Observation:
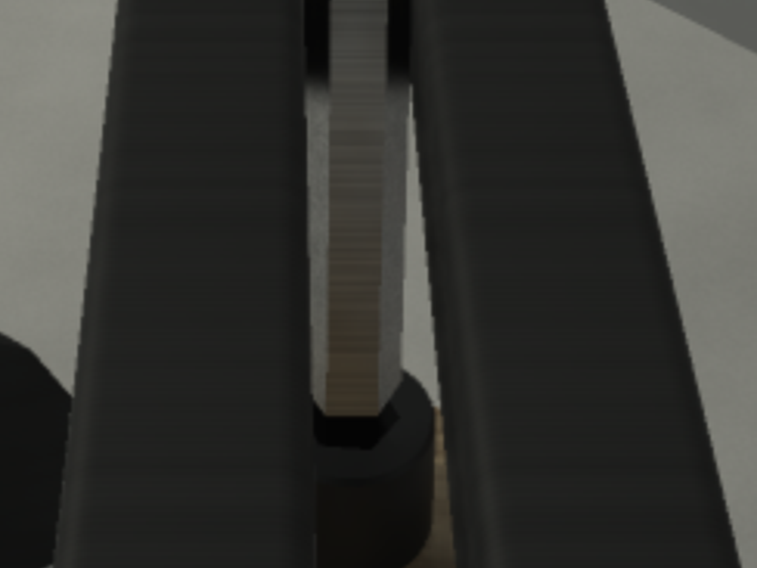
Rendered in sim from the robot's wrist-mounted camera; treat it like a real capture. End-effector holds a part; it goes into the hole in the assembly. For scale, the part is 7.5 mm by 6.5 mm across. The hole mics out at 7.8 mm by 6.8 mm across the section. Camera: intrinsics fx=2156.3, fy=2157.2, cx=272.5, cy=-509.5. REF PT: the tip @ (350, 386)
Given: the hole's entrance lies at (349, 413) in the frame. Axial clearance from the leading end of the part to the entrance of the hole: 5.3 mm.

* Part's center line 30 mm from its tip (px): (356, 49)
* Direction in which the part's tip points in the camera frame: [0.00, 0.93, 0.37]
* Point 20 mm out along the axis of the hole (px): (352, 201)
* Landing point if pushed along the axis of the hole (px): (349, 440)

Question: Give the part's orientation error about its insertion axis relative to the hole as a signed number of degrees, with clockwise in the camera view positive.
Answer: -6°

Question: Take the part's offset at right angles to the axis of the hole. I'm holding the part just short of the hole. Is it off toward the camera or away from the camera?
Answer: It's off toward the camera.
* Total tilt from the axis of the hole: 0 degrees
